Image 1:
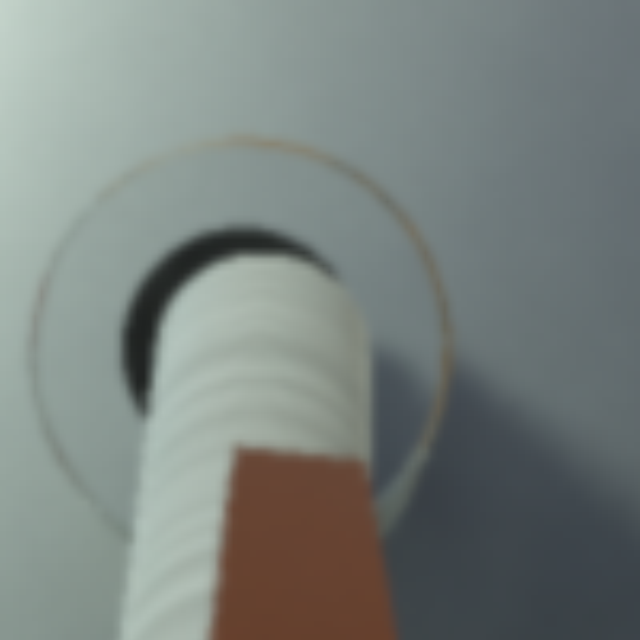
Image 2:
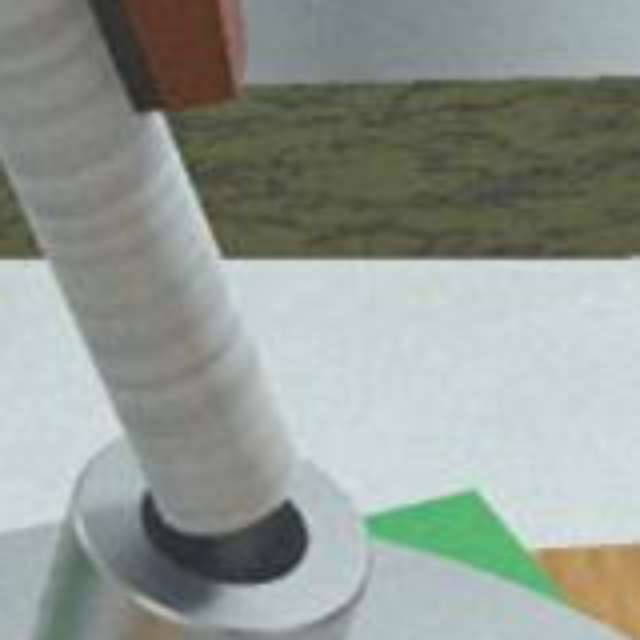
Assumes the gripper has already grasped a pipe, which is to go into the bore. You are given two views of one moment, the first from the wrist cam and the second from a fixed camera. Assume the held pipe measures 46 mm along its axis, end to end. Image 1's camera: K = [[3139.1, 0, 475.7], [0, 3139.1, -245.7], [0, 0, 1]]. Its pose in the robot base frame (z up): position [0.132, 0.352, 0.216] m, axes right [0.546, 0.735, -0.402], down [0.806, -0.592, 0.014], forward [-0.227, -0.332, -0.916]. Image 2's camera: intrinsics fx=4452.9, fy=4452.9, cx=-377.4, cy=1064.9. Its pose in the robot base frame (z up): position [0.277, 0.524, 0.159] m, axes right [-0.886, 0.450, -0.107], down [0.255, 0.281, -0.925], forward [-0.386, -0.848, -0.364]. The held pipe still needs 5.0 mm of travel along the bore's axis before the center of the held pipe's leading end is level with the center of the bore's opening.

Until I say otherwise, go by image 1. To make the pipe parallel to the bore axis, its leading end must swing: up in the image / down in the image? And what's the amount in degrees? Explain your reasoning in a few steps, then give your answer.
Leading end at [263, 352]
10 mm back along its center line: [258, 449]
If it were straight, that would be at [260, 326]
The difference has a component of 119.2 px down in the image
At about 22.34 px/mm, that's 119.2 / 22.34 = 5.3 mm
Its back end leans asin(5.3 / 10) = 32° that way, so its leading end points up in the image
=> 32° down
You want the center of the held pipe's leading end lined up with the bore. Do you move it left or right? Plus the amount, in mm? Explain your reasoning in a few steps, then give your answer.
Leading end at [263, 352], bore at [240, 345]
Gap along the axis ≈ 5.0 mm
Pushed straight in, it lands at [265, 364]
Its miss has a component of 25.2 px right
Scale that way ≈ 20.03 px/mm
Offset = 25.2 / 20.03 = 1.3 mm
=> 1.3 mm left
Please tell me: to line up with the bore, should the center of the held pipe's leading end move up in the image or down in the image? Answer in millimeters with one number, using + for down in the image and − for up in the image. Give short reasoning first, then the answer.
Leading end at [263, 352], bore at [240, 345]
Gap along the axis ≈ 5.0 mm
Pushed straight in, it lands at [265, 364]
Its miss has a component of 18.2 px down in the image
Scale that way ≈ 20.22 px/mm
Offset = 18.2 / 20.22 = 0.9 mm
=> -0.9
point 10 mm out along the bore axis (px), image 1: [235, 320]
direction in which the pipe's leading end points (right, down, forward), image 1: [-0.04, -0.26, 0.97]
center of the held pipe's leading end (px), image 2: [229, 481]
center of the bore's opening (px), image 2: [224, 524]
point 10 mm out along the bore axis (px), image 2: [261, 415]
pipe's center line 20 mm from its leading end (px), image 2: [132, 256]
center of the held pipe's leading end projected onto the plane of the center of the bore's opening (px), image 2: [211, 534]
